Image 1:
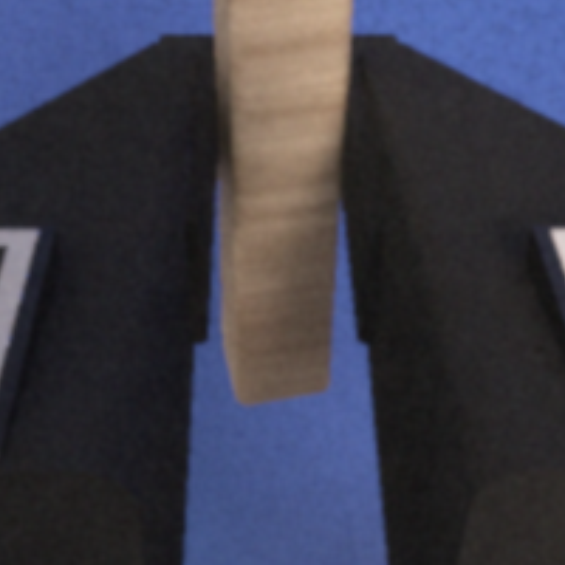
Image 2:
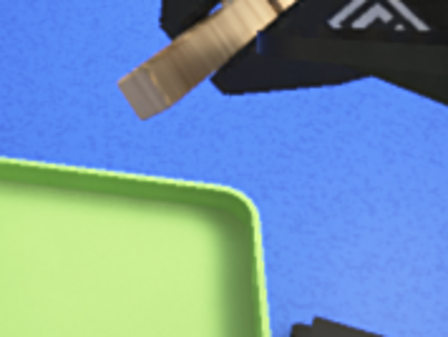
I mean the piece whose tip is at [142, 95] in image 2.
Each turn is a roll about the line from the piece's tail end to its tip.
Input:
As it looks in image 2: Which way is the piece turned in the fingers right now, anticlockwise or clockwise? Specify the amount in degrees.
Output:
clockwise, 12°
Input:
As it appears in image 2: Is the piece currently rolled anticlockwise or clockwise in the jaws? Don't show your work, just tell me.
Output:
clockwise
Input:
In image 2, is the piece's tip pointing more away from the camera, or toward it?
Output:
toward
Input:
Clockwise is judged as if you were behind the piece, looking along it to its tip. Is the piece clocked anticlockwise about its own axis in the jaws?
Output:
yes
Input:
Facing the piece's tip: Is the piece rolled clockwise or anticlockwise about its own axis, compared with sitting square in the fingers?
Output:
clockwise
